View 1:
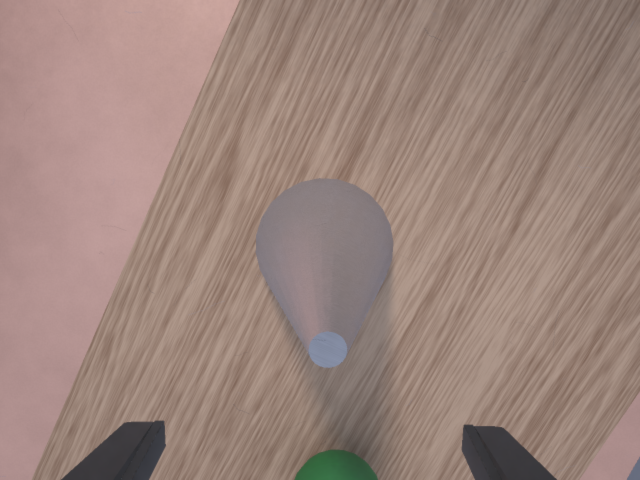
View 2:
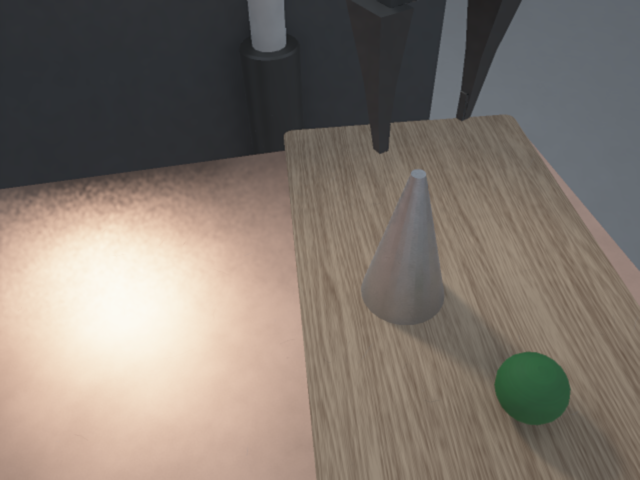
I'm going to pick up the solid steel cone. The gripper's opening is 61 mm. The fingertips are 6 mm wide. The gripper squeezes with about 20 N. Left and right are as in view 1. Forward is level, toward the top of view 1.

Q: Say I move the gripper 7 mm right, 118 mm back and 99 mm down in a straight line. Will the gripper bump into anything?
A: No
